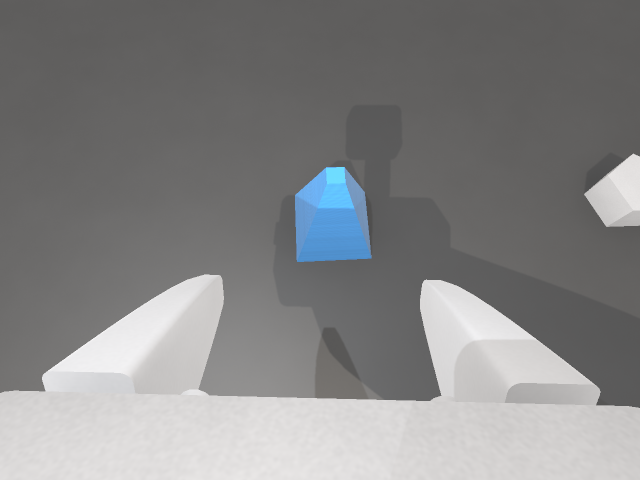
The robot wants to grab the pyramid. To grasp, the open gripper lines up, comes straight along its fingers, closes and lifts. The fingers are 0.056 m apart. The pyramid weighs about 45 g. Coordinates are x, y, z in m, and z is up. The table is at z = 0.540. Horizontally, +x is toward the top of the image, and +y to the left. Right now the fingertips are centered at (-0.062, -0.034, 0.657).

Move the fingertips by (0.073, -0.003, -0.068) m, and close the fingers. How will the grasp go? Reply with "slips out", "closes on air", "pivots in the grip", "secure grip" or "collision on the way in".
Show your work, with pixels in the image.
Open fingertips: (272, 183) and (382, 186)
Their height above the table: 0.049 m
Way in: clear.
The fingers overlap it by 0.012 m from their tips.
Width at the pads: 0.016 m
Once gripped, the pads press on it about 15° from head-on.
Weight: about 45 g
Center of mass: (332, 213)
The pads can hold that.
Answer: secure grip
